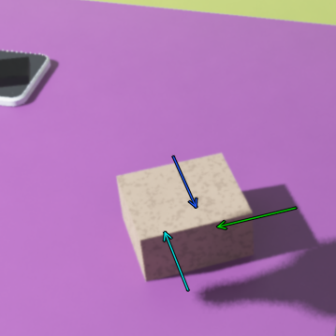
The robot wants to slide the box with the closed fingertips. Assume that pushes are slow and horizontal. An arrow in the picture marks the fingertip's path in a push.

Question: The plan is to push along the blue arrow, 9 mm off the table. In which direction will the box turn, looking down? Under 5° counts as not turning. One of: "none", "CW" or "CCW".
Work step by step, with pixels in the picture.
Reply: The push goes from (173, 156) to (195, 206).
In the picture, it goes mostly down.
The center of mass is at (185, 215). Projected to the push's height, it's at (186, 225).
The push's line passes right of the center of mass.
Pushing down, right of the center of mass, turns it clockwise.
Answer: CW
